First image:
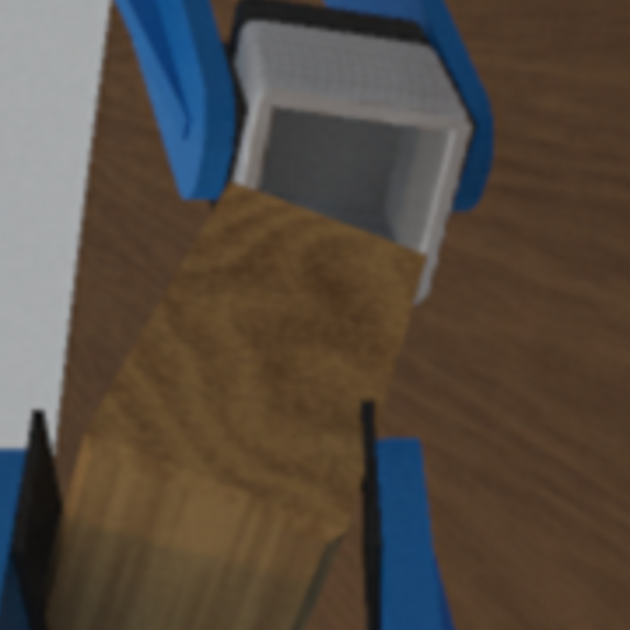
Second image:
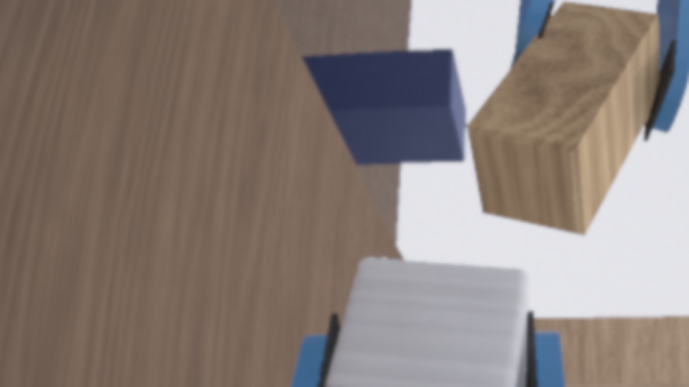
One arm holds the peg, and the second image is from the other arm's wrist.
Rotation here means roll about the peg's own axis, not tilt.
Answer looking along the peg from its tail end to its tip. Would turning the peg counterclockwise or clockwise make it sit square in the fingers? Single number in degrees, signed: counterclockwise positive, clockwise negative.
19
